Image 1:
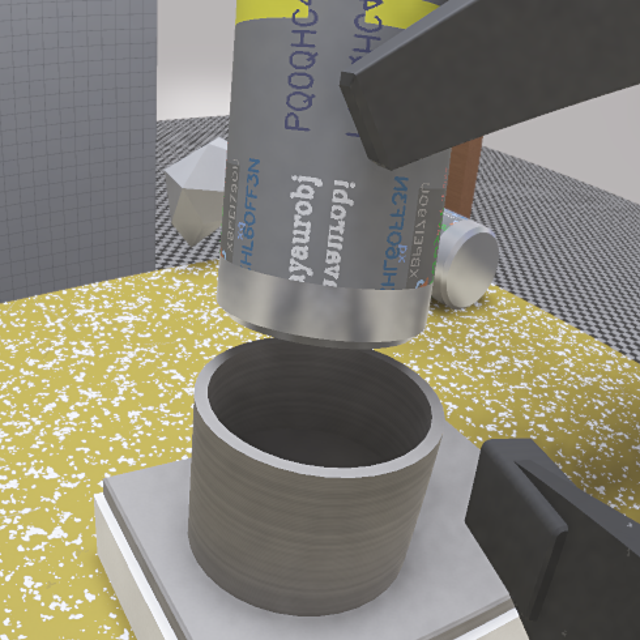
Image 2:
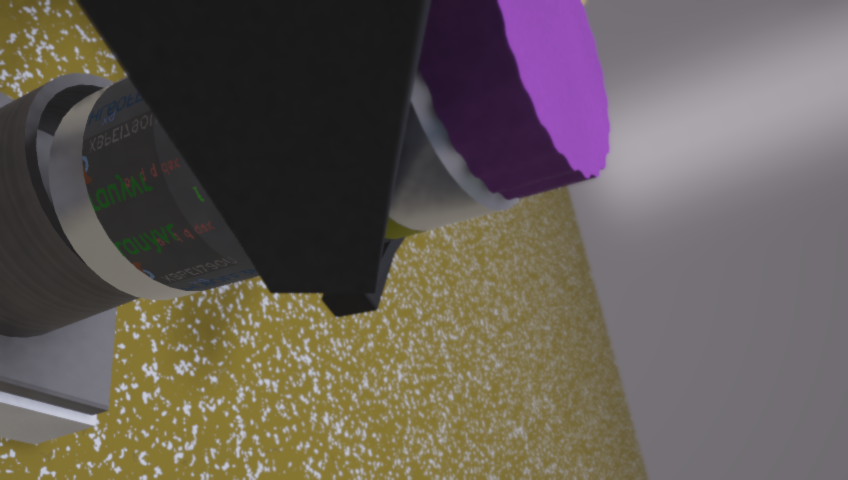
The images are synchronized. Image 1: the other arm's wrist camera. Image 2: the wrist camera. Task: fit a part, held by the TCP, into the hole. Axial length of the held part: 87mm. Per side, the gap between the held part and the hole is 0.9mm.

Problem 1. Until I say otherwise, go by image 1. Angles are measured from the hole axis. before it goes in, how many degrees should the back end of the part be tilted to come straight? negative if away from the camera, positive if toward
+10.4°
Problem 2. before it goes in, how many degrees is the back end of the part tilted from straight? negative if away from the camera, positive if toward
-10.4°
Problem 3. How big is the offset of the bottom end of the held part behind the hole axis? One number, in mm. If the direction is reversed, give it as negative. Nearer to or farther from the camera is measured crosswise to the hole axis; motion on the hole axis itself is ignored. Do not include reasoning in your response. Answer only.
11.8
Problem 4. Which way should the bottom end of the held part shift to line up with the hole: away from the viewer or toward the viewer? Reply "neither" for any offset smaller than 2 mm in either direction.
Toward
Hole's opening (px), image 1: (321, 396)
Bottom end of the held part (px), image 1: (320, 317)
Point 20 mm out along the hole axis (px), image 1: (334, 301)
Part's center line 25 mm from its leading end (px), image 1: (334, 191)
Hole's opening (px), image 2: (124, 181)
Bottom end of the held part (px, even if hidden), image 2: (141, 196)
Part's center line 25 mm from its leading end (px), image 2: (234, 161)
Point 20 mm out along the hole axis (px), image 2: (198, 148)
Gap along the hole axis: 10.8 mm
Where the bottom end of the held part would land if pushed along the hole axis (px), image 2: (100, 214)
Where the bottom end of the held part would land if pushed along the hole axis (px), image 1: (314, 364)
